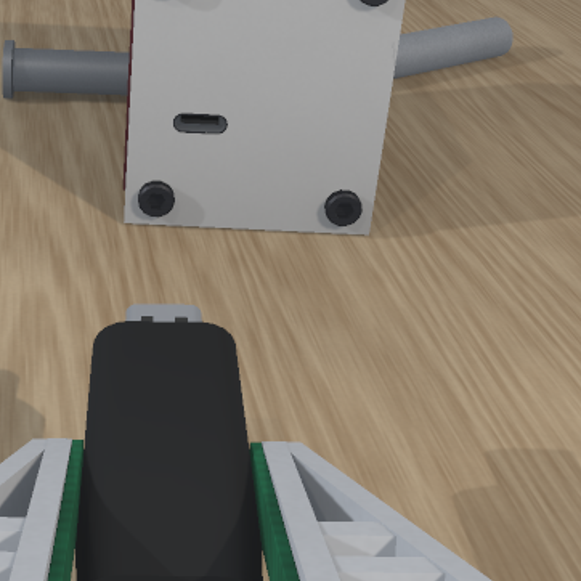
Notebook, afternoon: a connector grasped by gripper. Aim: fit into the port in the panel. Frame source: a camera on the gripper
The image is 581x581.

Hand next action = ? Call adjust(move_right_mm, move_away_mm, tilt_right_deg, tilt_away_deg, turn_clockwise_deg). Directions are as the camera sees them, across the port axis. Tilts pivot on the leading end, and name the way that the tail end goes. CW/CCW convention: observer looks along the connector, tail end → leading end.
adjust(6.7, 6.6, 0, 0, 2)
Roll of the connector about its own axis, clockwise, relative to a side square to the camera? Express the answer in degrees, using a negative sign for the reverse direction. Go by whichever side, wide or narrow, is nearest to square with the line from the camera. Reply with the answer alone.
2
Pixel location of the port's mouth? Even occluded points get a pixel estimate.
(200, 123)
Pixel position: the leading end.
(163, 312)
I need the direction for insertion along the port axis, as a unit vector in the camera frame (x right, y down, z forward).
[0.01, -0.41, 0.91]
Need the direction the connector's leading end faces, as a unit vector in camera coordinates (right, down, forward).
[0.01, -0.41, 0.91]
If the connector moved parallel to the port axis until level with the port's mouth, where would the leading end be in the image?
(158, 90)
